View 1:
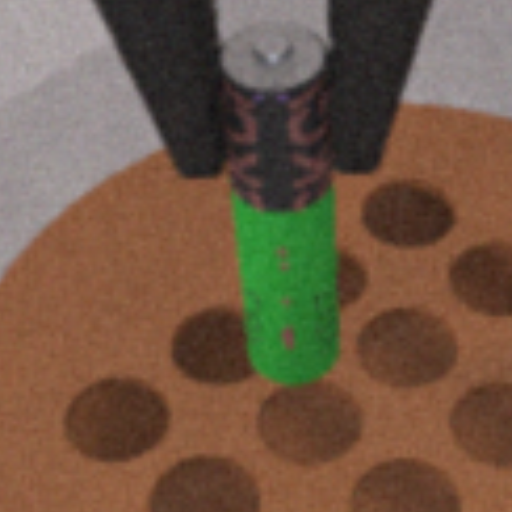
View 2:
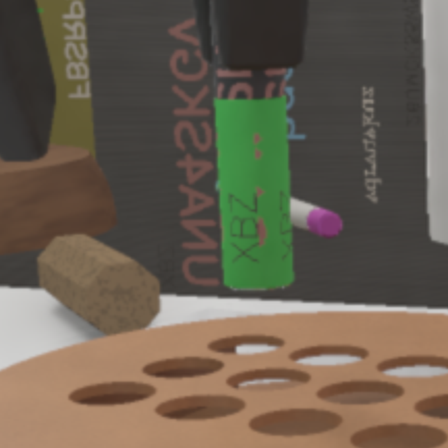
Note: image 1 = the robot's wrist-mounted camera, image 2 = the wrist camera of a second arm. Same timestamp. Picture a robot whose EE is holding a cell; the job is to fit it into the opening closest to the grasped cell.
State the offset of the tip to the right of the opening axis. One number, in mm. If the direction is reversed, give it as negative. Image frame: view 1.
-1.2
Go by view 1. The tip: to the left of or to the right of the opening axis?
Left
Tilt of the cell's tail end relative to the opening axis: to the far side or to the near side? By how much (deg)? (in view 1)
0.2 deg to the far side
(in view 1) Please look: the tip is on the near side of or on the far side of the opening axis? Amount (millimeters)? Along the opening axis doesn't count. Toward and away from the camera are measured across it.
0.5 mm to the near side
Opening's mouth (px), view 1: (309, 421)
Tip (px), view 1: (294, 350)
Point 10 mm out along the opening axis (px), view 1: (306, 371)
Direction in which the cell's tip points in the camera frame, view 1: [0.02, 0.63, 0.78]
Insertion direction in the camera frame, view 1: [0.02, 0.62, 0.78]
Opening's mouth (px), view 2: (268, 379)
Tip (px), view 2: (258, 284)
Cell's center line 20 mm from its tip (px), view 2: (252, 152)
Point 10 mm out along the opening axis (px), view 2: (265, 315)
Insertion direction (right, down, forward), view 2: [0.03, 0.97, 0.23]
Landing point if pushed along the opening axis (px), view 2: (263, 377)
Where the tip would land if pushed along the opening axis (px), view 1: (300, 425)
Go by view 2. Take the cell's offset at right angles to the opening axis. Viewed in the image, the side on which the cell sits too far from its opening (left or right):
Left
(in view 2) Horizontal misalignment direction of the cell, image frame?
left
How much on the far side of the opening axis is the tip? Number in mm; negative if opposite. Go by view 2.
1.1
